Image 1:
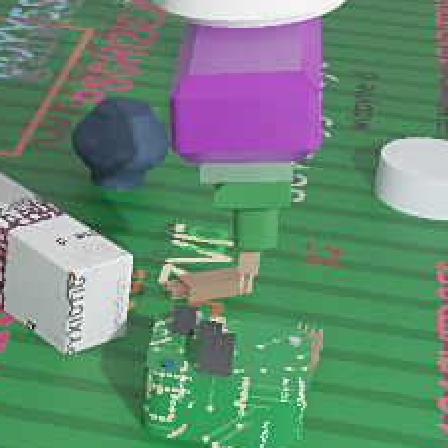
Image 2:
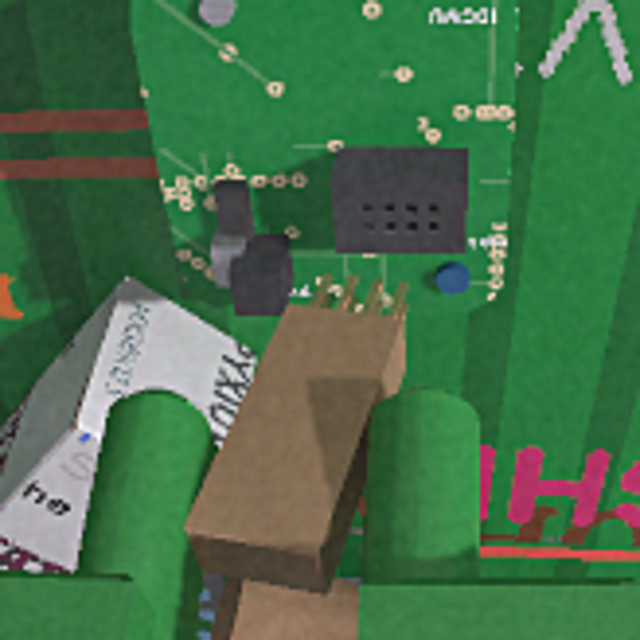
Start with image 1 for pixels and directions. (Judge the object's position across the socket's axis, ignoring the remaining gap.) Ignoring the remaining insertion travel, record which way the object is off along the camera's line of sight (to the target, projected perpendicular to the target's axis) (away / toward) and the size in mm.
Away, 2.0 mm
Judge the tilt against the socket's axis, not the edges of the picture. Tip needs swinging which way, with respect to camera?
Away from the camera.
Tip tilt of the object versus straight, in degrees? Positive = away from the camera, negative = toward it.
-11°
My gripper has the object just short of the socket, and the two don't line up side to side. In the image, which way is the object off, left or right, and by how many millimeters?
Right, 5.9 mm
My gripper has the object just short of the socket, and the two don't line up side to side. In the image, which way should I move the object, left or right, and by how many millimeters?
Left, 5.9 mm
